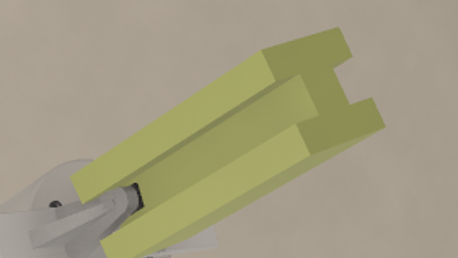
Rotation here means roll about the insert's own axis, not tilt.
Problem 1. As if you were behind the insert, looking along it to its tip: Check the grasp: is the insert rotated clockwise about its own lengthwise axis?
yes
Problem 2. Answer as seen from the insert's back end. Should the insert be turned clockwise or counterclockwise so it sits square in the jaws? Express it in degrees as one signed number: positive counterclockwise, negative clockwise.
11
